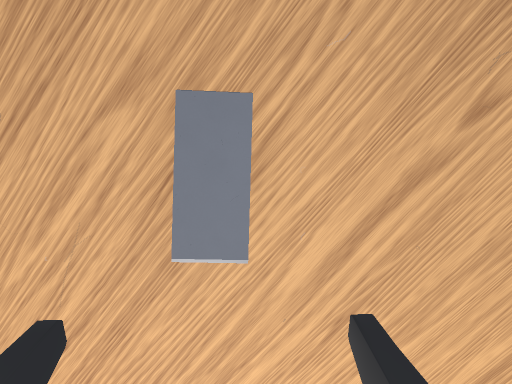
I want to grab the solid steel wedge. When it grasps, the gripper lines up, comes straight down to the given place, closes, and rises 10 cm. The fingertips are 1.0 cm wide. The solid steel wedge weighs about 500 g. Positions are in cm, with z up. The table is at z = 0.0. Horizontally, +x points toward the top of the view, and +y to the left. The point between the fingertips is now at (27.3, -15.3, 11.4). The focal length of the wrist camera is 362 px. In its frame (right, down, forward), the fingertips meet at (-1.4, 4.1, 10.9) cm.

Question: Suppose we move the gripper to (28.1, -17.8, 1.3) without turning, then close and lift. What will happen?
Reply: A finger hits the solid steel wedge on the way in.
